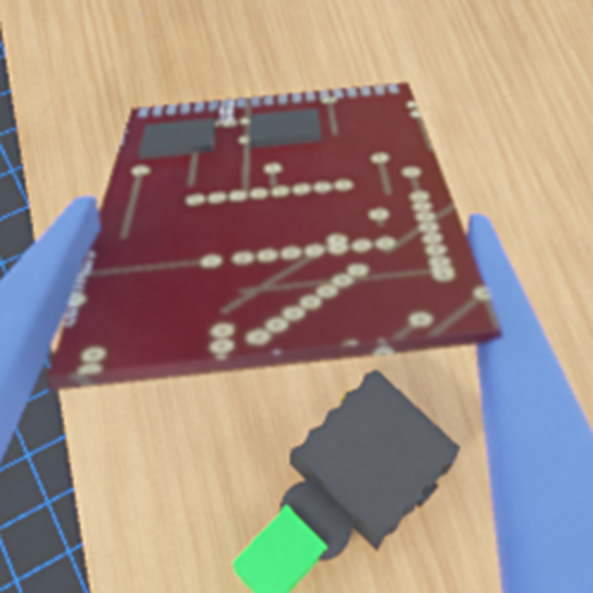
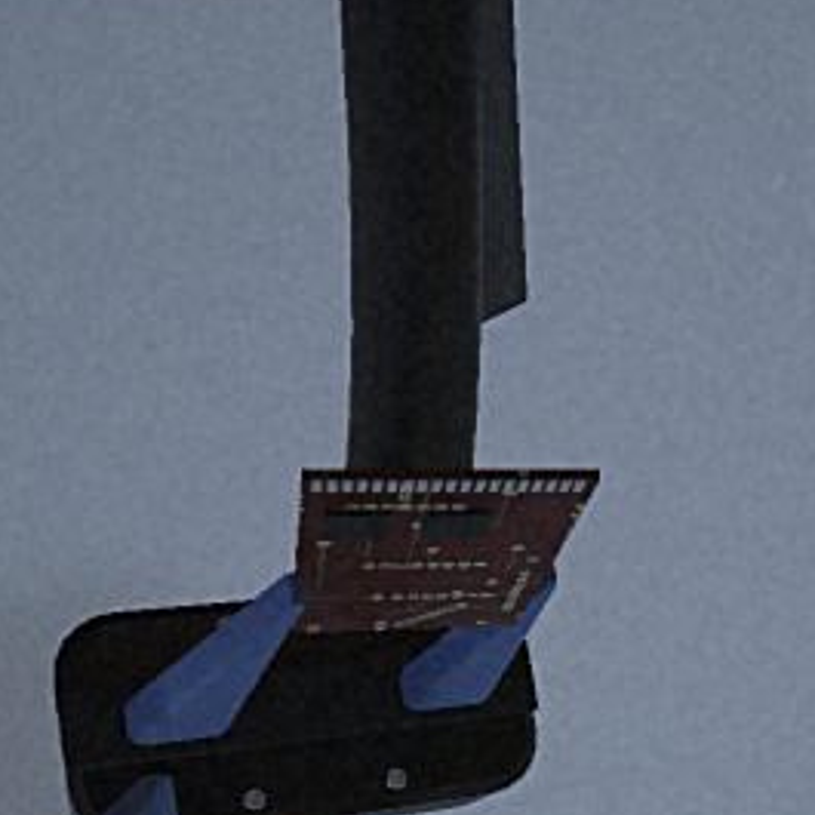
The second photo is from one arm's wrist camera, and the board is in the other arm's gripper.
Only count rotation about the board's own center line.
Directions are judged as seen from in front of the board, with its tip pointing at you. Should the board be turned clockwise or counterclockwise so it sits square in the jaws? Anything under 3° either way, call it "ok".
counterclockwise

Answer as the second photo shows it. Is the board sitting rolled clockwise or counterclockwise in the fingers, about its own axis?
clockwise
